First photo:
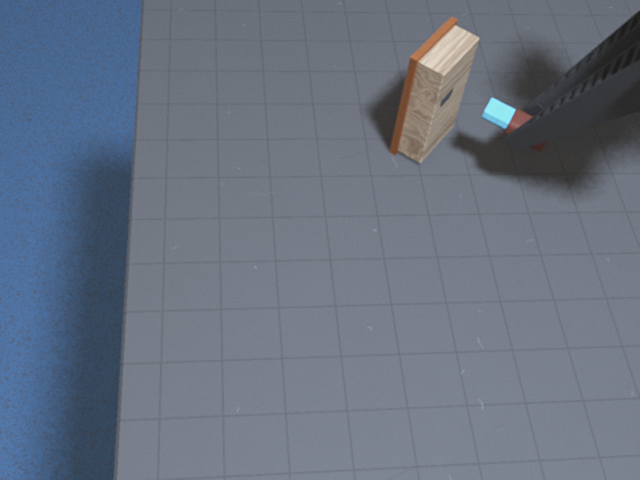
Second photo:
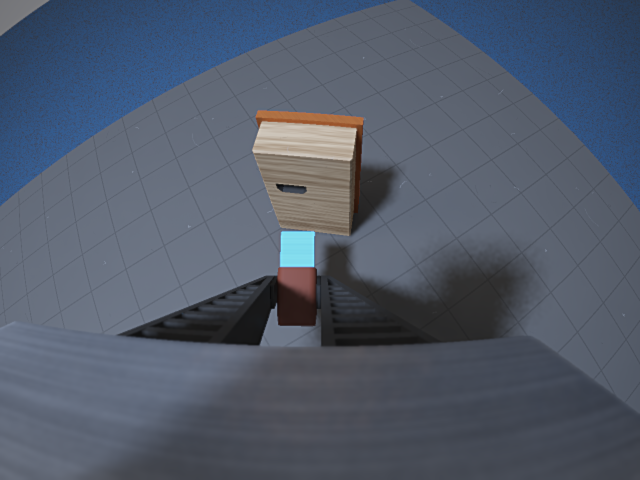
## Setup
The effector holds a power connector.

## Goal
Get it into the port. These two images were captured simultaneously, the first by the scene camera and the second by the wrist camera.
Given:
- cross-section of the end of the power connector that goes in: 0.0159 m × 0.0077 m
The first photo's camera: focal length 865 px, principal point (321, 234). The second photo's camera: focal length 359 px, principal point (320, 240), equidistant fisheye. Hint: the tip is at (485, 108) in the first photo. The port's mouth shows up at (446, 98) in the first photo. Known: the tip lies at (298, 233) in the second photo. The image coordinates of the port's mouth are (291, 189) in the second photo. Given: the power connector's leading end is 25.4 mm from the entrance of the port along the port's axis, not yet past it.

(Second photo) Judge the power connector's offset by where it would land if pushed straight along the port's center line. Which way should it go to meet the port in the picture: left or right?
Left
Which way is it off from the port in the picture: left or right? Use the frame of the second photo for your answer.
Right
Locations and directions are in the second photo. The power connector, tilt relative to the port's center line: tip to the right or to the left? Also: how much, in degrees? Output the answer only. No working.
left, 10.2 deg
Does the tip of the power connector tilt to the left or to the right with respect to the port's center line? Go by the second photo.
left
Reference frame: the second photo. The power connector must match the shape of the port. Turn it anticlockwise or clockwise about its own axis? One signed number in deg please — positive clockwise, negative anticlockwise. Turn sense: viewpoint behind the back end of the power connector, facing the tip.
-4.3
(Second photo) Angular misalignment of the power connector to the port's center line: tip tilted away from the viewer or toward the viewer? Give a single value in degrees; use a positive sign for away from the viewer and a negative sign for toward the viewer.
-5.3
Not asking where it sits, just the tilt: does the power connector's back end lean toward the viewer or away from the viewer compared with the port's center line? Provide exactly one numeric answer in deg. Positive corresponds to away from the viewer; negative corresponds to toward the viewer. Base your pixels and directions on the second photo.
5.3
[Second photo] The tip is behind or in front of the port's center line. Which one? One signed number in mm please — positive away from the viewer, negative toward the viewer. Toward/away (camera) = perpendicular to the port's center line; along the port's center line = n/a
-2.3
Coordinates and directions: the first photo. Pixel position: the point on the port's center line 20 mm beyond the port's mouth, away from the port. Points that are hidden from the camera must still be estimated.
(472, 112)
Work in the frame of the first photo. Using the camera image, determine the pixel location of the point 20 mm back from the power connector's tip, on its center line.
(513, 122)
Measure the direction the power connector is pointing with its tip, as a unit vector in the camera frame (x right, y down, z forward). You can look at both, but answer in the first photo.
[-0.87, -0.47, 0.10]
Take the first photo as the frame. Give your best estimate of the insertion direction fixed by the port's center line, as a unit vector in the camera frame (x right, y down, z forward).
[-0.81, -0.50, 0.29]
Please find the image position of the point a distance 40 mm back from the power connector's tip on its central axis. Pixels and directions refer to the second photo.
(297, 315)
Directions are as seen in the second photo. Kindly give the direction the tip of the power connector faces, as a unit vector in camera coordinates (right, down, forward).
[0.00, -0.96, 0.28]
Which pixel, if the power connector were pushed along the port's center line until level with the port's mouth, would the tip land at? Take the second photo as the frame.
(307, 190)
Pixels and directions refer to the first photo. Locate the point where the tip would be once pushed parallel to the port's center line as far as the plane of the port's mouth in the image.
(452, 91)
